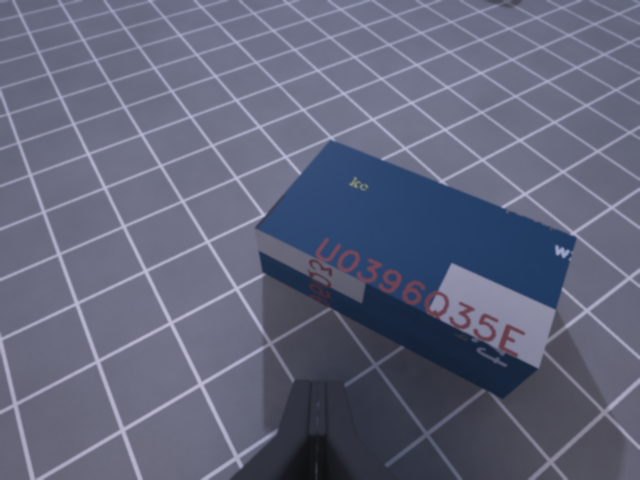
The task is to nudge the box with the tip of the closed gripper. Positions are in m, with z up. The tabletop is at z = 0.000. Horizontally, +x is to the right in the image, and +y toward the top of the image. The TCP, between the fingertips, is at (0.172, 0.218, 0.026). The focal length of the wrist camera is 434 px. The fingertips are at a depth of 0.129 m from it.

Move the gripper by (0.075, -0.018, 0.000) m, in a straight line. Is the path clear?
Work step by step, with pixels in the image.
Path of the gripper's tip: (317, 408) to (592, 477)
Height above the table: 0.026 m to 0.026 m
Nothing is in the way.
Answer: Yes

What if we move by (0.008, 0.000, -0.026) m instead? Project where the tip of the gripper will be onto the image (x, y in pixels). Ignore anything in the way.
(340, 429)

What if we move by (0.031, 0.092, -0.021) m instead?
(384, 215)
